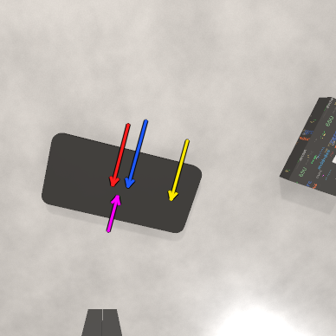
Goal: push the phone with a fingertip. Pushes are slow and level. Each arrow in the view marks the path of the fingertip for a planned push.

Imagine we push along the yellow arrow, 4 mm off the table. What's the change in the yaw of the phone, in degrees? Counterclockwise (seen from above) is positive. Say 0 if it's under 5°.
-26
